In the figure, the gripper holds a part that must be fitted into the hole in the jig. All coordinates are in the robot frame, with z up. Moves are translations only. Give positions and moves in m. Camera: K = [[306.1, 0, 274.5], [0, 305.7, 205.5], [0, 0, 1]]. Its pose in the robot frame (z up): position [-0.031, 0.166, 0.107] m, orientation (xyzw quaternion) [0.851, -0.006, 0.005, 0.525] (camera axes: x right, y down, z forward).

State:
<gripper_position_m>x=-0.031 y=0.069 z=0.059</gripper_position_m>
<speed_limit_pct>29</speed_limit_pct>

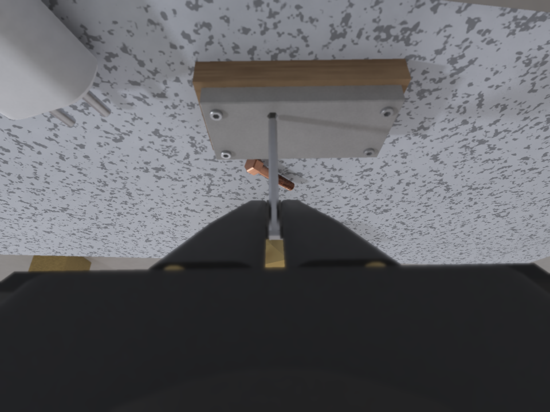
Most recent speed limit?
29%
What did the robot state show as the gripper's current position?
x=-0.031 y=0.069 z=0.059
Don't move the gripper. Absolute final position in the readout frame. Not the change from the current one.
x=-0.031 y=0.069 z=0.059
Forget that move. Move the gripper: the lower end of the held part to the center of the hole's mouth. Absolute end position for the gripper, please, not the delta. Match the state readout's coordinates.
x=-0.031 y=0.069 z=0.057
